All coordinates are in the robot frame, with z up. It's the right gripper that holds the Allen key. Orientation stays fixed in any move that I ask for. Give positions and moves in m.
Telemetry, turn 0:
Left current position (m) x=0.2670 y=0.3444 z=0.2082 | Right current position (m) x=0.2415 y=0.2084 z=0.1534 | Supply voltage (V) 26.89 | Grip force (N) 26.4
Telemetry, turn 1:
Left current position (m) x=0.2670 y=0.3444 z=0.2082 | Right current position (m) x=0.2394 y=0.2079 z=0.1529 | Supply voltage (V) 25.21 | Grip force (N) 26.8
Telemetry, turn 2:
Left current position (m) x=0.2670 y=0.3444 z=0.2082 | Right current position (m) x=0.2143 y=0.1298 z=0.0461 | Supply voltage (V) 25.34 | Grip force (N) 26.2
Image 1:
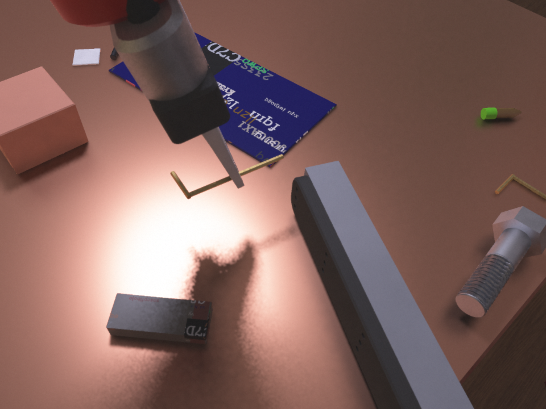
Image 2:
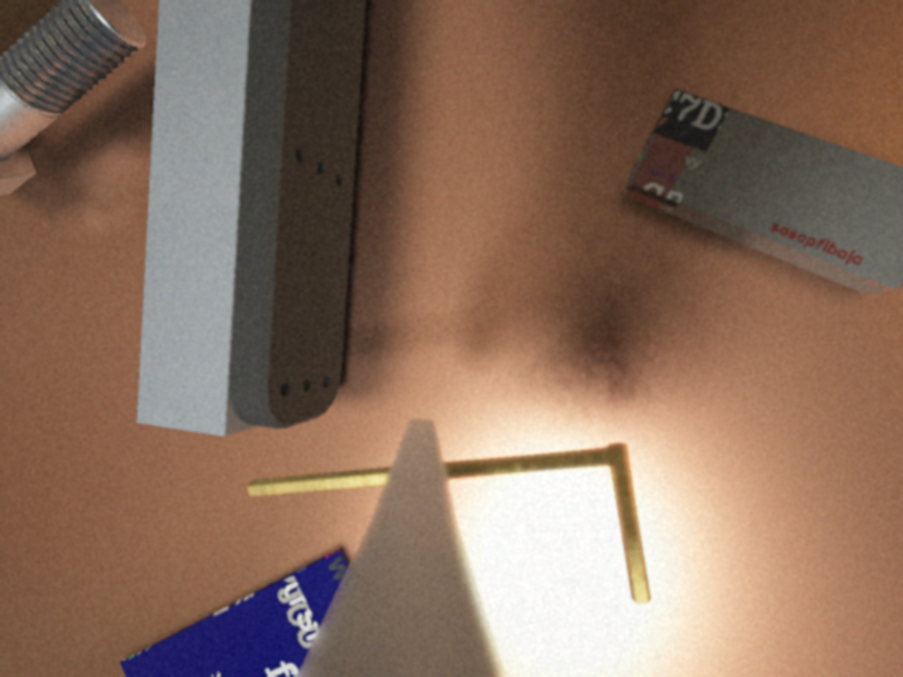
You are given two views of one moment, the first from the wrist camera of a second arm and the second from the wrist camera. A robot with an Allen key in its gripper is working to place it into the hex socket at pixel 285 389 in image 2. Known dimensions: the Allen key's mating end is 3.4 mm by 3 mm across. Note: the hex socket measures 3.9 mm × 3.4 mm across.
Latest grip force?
26.2 N
